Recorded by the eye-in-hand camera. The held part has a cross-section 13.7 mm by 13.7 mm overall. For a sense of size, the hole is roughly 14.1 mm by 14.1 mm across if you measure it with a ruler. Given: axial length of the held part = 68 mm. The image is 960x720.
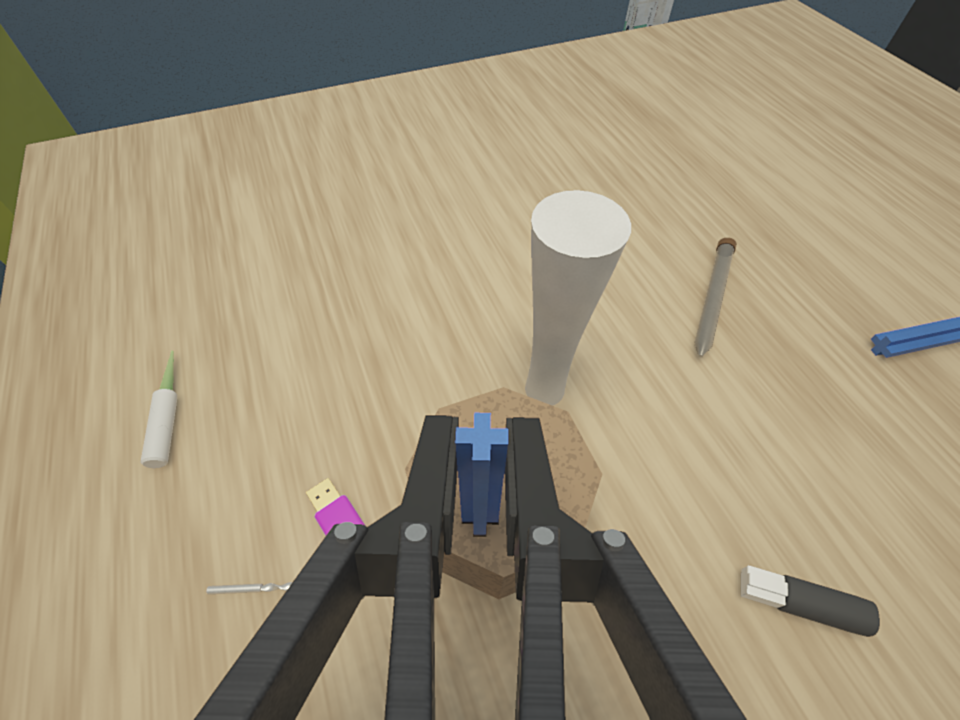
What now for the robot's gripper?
It's lined up and straight, so push it straight in.
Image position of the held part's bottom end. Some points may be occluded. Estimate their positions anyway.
(480, 515)
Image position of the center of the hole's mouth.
(480, 517)
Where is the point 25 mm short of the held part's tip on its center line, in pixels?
(480, 492)
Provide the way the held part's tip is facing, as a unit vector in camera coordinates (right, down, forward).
[-0.01, 0.56, 0.83]
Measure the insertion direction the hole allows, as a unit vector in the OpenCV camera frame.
[-0.01, 0.56, 0.83]
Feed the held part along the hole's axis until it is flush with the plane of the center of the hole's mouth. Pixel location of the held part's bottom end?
(480, 517)
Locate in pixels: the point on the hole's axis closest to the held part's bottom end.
(480, 515)
